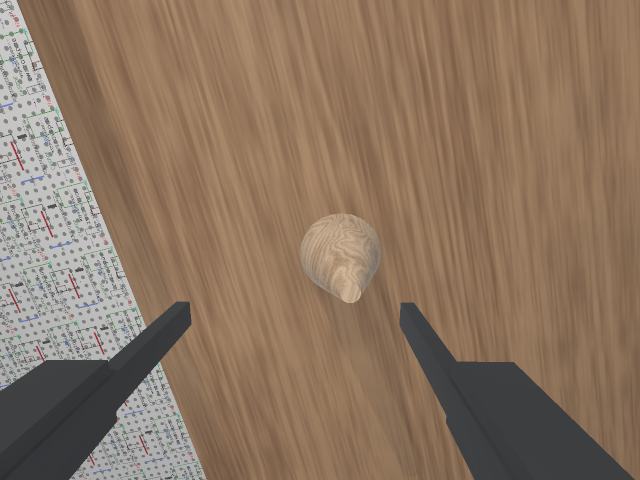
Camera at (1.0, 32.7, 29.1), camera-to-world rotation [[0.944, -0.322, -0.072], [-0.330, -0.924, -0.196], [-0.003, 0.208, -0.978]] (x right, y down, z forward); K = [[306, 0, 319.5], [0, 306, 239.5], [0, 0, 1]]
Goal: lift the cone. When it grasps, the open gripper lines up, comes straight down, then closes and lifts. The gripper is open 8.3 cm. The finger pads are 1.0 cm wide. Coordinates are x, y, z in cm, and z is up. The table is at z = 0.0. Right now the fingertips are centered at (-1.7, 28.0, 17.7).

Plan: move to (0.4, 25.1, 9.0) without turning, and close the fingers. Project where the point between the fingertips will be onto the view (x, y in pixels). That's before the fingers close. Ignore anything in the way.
(348, 284)

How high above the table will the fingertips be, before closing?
9.0 cm

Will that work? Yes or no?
Yes

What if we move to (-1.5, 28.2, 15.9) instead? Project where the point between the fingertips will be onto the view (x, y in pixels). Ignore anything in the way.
(301, 289)

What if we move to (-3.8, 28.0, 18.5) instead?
(240, 339)

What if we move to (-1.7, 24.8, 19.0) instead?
(321, 401)

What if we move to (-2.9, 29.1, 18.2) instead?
(253, 300)
